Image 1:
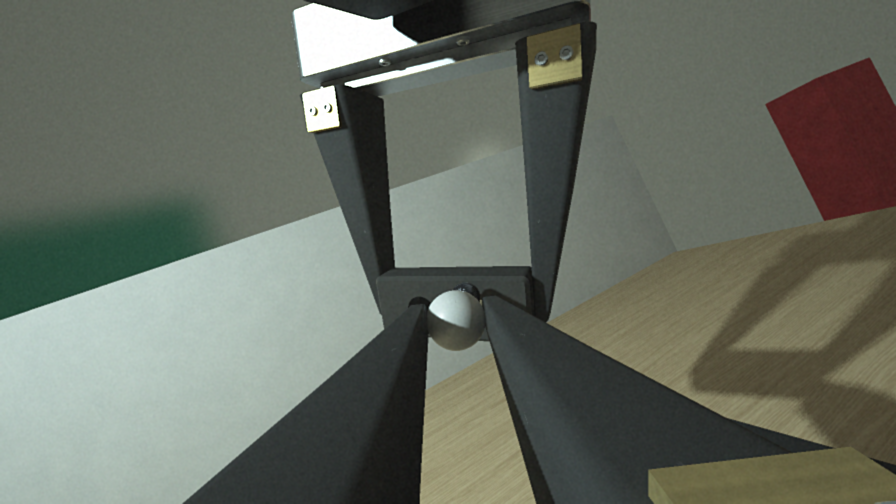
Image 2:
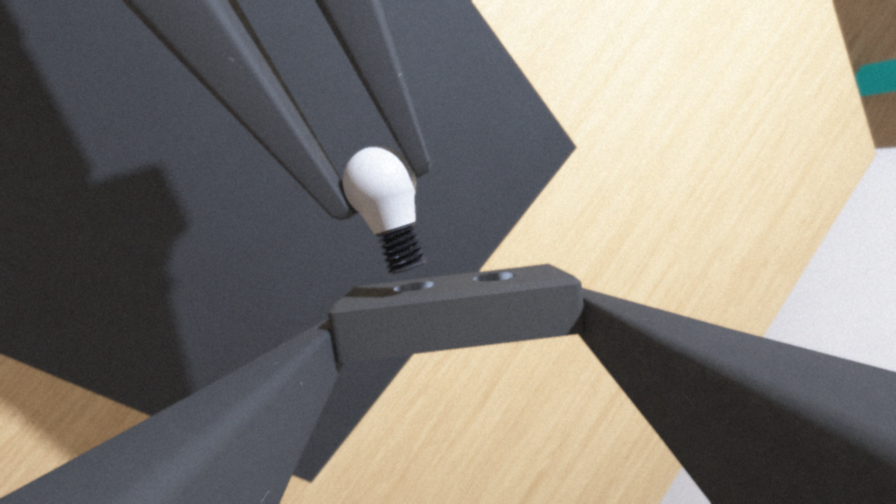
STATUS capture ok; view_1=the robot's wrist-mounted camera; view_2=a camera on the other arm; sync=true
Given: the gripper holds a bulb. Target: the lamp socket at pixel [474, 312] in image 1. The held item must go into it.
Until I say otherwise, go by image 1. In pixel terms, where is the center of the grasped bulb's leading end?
(466, 296)

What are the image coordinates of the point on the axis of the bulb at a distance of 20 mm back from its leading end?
(458, 314)

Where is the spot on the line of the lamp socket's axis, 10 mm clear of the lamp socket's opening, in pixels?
(467, 322)

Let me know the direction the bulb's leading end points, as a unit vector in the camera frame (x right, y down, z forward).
[0.19, -0.21, 0.96]

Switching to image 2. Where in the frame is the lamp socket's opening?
(414, 286)

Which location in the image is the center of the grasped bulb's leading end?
(408, 267)

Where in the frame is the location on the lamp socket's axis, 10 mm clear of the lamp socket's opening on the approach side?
(410, 255)

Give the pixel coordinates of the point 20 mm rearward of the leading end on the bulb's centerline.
(385, 199)

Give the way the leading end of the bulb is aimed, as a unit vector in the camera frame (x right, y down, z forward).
[0.30, 0.94, 0.14]

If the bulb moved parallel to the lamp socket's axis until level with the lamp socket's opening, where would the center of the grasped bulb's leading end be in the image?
(411, 293)

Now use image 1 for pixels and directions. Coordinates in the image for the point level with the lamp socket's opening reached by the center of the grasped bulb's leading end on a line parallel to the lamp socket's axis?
(472, 289)

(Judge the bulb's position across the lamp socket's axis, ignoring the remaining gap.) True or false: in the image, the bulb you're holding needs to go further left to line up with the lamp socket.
False

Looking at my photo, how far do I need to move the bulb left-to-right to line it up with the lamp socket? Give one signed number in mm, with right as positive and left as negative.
+1.3 mm

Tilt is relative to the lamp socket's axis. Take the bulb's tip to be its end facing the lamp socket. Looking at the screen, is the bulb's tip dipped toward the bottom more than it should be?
Yes

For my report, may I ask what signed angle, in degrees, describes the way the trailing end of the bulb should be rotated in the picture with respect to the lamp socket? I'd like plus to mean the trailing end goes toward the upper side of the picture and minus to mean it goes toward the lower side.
-3°

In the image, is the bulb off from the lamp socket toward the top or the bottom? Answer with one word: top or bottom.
top

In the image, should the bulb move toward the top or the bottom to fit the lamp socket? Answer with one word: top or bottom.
bottom

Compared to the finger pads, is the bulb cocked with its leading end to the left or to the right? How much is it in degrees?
12° right

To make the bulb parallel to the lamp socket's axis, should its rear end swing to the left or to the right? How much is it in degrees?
10° left

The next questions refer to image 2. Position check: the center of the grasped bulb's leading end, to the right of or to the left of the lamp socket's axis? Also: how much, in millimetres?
1.1 mm left

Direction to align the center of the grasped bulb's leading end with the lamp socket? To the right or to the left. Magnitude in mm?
1.1 mm right
